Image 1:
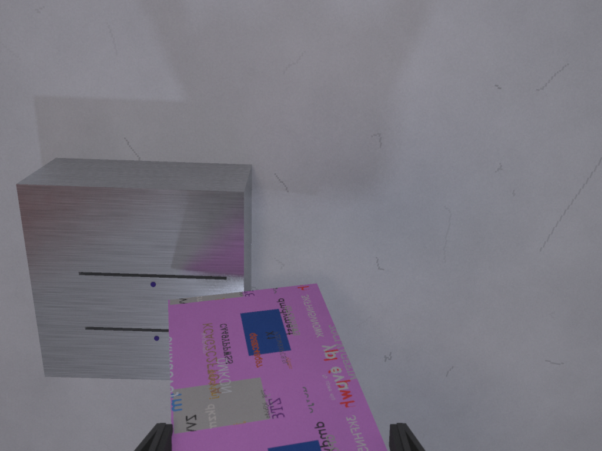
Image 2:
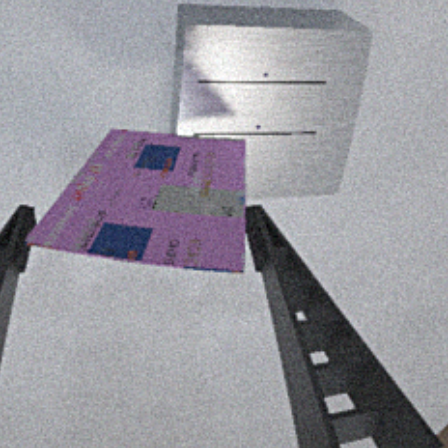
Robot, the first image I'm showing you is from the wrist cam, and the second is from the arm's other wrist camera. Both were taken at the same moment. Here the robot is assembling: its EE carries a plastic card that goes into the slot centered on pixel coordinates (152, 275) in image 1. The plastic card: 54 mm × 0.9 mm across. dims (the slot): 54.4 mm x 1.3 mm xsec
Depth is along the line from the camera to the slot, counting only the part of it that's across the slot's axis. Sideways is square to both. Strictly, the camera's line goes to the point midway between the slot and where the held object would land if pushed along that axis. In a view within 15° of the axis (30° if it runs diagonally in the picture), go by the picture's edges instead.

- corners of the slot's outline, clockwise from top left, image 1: (81, 271), (223, 276), (223, 279), (81, 275)
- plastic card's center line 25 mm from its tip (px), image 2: (168, 160)
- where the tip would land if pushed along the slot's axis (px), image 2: (176, 128)

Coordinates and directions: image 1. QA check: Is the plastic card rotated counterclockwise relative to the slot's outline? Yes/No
Yes

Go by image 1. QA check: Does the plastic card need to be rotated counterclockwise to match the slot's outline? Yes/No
No

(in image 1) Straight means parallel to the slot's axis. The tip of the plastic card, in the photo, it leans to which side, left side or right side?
left

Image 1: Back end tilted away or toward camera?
away

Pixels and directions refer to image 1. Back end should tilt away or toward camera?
toward
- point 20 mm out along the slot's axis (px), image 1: (138, 302)
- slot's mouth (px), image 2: (257, 133)
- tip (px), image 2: (177, 134)
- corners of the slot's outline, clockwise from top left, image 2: (195, 132), (315, 131), (314, 134), (195, 135)
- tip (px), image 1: (244, 292)
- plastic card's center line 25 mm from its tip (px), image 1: (254, 335)
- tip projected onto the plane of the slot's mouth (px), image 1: (245, 284)

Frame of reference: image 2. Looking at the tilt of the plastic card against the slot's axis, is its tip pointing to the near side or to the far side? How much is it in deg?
11 deg to the far side
